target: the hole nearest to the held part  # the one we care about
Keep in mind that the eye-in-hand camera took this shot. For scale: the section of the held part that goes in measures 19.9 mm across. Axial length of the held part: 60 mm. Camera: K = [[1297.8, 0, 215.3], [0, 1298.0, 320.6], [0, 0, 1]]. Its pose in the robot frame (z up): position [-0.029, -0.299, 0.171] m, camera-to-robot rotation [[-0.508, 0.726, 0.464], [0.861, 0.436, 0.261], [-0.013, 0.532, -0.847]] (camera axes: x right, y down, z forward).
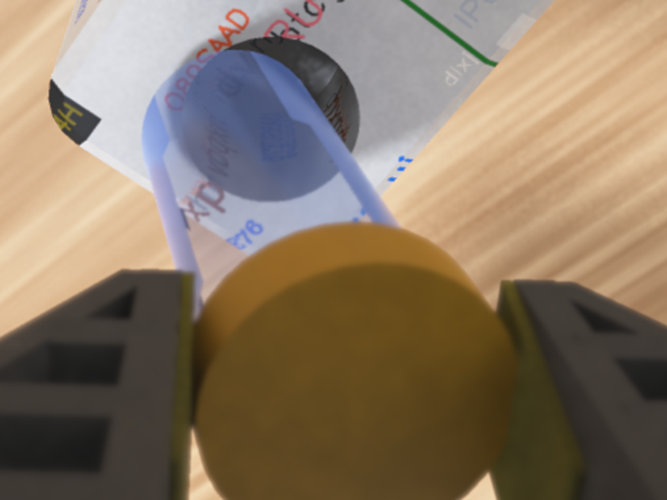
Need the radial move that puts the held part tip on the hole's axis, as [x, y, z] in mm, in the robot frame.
[-2.4, 4.2, 0.0]
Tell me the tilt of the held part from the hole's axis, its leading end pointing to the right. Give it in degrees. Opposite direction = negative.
-9.5
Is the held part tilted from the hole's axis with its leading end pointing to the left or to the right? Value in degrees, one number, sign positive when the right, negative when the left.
-9.5
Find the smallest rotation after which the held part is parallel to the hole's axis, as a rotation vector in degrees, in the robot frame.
[6, 8, 0]
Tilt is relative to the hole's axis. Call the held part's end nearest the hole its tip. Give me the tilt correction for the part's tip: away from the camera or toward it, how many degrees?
Toward the camera, 4.0°
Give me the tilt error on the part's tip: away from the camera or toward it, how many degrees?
Away from the camera, 4.0°
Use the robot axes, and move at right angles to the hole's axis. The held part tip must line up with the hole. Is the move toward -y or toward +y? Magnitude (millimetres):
+y, 4.2 mm
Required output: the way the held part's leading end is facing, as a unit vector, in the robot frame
[0.15, -0.10, -0.98]
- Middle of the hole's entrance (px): (270, 122)
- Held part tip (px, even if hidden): (228, 134)
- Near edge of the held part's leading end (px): (225, 56)
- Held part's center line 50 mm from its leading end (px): (328, 347)
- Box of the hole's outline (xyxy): [181, 36, 359, 202]
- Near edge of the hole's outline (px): (269, 36)
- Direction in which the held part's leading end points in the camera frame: [-0.15, -0.46, 0.87]
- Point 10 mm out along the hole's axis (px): (272, 159)
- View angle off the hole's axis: 23.5°
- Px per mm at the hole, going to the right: 8.7
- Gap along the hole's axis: 3.6 mm
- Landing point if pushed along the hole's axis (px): (228, 121)
